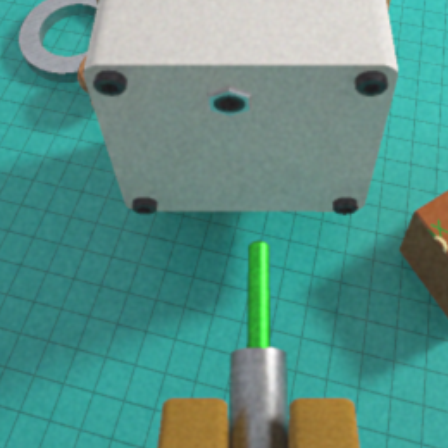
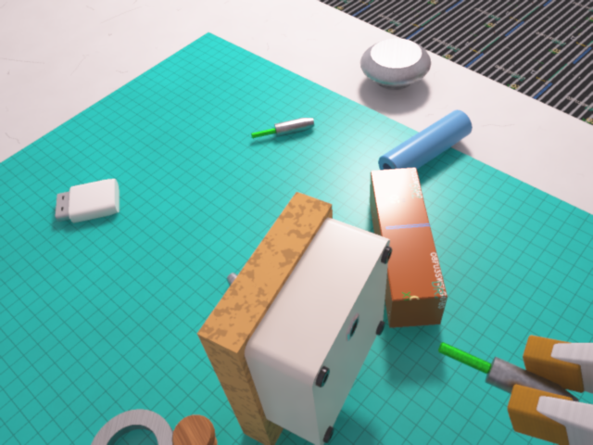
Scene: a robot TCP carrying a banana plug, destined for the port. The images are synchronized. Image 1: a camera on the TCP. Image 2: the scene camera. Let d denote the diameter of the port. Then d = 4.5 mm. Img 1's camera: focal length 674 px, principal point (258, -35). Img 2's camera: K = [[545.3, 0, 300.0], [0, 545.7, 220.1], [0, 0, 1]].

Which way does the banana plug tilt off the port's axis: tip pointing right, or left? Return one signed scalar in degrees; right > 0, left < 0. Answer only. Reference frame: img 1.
0.0
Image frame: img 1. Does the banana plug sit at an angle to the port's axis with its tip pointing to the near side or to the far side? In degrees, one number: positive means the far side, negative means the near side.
-3.2
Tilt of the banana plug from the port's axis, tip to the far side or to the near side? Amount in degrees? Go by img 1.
3.2° to the near side
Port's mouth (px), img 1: (229, 104)
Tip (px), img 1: (258, 243)
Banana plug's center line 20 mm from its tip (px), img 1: (258, 367)
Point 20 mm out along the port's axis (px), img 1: (226, 192)
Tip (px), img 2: (439, 346)
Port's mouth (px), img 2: (354, 327)
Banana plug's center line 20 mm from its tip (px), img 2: (496, 371)
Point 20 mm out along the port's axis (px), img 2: (406, 350)
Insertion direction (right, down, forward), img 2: [-0.88, -0.33, 0.35]
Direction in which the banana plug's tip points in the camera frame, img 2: [-0.88, -0.36, 0.31]
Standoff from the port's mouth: 29.8 mm
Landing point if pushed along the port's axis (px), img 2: (361, 313)
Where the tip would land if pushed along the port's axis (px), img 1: (258, 104)
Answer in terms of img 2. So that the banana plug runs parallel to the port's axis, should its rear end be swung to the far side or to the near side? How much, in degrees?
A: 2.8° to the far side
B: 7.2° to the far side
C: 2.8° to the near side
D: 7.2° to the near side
C
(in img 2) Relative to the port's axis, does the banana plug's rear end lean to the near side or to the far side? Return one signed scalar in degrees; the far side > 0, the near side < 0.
2.8
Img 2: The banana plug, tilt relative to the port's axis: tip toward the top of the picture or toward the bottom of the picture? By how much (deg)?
1.5° up
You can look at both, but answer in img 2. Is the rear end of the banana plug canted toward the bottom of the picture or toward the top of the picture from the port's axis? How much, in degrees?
1.5° down
